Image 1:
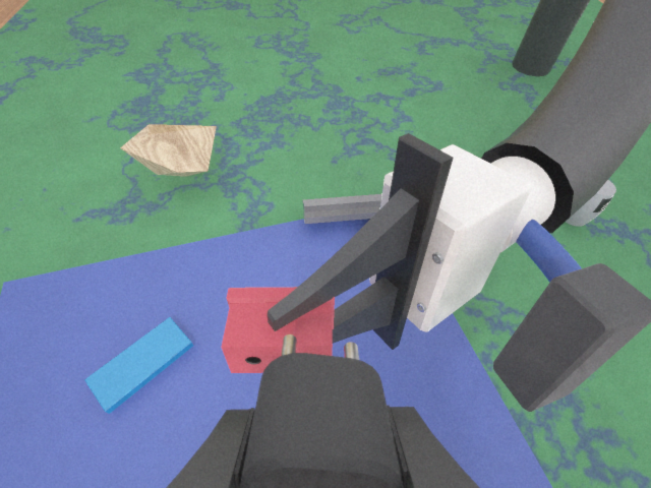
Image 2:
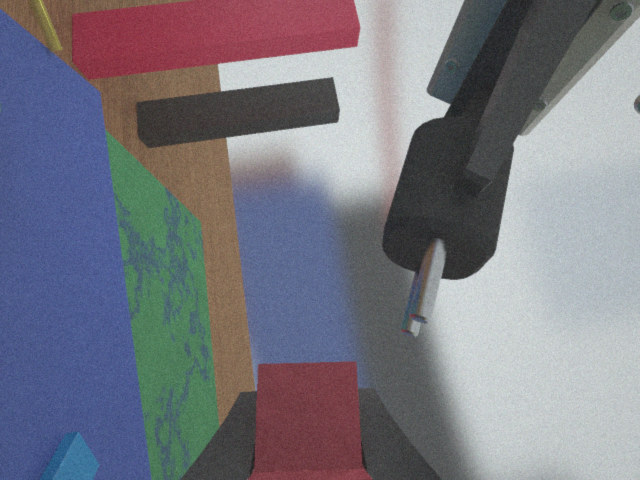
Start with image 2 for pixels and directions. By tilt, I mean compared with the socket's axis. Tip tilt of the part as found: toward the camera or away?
As found, the tip is tilted 3° toward the camera.
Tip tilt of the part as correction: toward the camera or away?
As correction, the tip should be tilted 3° away from the camera.
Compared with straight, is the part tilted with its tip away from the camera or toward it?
It's tilted with its tip toward the camera.
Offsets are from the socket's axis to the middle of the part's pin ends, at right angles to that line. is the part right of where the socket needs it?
yes
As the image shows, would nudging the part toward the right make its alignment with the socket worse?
Yes
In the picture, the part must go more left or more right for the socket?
More left
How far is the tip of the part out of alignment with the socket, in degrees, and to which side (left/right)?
20 degrees, left
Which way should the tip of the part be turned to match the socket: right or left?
Right
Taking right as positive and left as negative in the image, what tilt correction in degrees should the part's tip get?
20°
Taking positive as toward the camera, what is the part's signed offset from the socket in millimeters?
+12 mm
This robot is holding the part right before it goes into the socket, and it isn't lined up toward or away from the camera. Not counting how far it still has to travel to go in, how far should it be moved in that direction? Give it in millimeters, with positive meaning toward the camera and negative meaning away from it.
-12 mm
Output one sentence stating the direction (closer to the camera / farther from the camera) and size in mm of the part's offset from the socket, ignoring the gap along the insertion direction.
The part is 12 mm closer to the camera.
